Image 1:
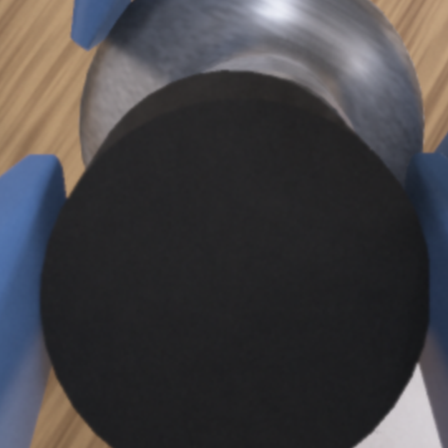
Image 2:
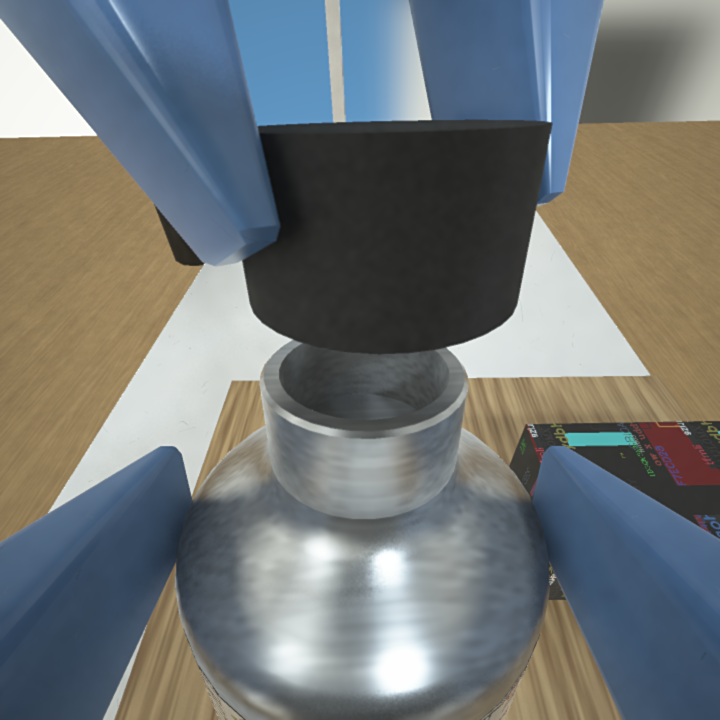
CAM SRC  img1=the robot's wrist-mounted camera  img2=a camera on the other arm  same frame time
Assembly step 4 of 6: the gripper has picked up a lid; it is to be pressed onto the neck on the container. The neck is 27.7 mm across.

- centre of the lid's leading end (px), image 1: x=230, y=217
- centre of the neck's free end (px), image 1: x=257, y=178
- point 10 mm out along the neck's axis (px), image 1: x=261, y=206
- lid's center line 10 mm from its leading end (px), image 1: x=234, y=253
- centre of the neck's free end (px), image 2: x=364, y=366
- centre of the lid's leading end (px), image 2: x=381, y=288
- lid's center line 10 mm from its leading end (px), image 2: x=382, y=207
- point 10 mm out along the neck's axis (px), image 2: x=364, y=296
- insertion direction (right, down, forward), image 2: [-0.01, 0.87, 0.49]
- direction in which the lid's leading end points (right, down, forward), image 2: [0.02, 0.86, 0.52]
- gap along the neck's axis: 10.0 mm
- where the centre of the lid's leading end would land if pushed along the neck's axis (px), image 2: x=379, y=356
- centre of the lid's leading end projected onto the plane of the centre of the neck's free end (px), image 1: x=231, y=188
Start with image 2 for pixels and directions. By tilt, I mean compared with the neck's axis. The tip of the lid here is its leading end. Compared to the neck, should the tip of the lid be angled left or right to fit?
Left.
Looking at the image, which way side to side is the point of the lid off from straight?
Right
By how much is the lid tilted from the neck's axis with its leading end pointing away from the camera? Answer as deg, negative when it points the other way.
2
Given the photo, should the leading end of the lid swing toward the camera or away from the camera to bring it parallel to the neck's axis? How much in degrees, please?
2° toward
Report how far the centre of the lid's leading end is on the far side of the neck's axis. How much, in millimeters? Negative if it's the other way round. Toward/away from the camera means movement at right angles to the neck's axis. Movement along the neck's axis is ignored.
2.9
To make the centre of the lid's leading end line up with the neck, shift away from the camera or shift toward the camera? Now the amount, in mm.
2.9 mm toward
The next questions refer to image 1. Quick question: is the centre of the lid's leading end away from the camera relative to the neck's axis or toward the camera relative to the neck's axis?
away
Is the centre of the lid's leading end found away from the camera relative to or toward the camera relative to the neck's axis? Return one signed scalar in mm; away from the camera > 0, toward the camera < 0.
1.0
